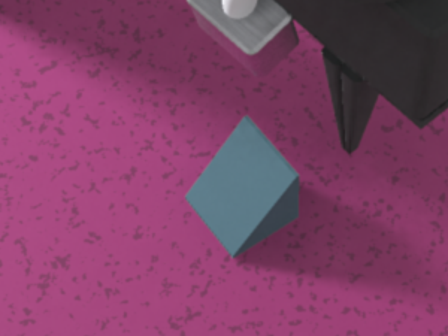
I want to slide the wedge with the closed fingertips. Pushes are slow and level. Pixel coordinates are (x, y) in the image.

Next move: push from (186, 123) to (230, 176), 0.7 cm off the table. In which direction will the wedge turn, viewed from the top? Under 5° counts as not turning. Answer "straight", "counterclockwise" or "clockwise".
straight
